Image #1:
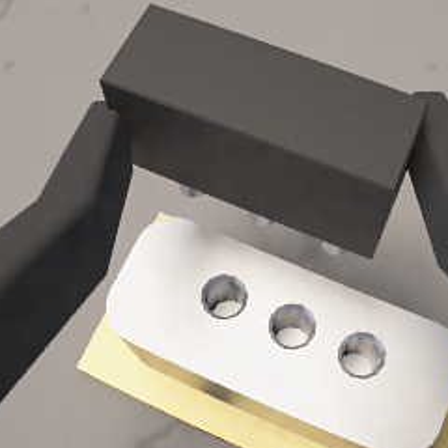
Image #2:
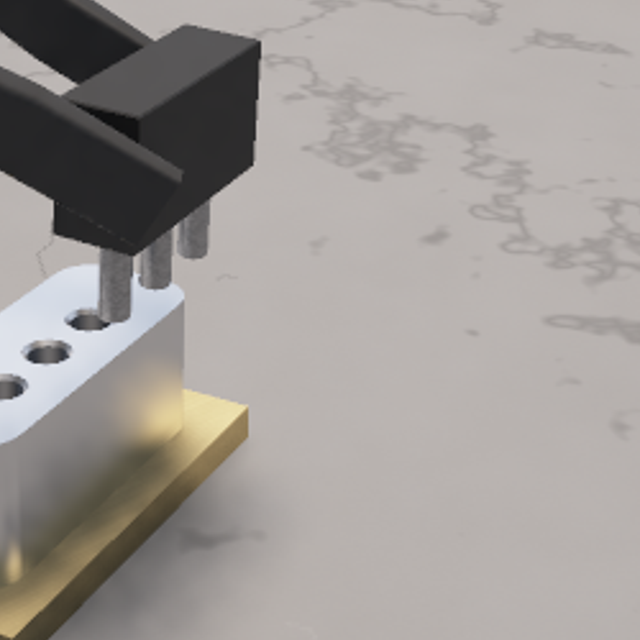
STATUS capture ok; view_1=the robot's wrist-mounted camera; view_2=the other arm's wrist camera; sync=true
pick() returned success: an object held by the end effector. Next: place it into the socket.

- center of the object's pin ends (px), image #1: [263, 212]
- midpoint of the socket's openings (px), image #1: [292, 326]
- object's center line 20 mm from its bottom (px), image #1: [263, 149]
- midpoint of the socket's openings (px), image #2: [47, 351]
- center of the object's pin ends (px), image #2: [154, 282]
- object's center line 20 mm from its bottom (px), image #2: [159, 159]
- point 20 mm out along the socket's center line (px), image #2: [44, 229]
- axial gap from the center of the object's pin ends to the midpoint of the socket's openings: 9.9 mm
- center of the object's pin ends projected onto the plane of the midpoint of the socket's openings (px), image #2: [154, 341]
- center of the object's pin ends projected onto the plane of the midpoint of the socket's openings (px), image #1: [264, 235]
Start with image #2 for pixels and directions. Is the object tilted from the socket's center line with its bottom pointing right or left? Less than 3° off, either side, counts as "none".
none
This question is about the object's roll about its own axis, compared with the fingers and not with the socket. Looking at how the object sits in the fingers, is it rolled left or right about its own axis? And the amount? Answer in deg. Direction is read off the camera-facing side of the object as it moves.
25° left
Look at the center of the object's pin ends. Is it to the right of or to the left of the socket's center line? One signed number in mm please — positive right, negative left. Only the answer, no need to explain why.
16.1
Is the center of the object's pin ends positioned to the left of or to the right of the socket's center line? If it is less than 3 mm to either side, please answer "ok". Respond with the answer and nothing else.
right
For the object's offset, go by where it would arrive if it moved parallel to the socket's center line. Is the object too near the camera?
No
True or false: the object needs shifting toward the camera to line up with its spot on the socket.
True
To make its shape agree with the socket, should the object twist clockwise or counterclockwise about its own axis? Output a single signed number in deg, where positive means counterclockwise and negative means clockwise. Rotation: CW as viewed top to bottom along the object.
-1
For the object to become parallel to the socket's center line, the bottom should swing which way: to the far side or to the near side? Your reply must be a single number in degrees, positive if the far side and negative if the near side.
-1
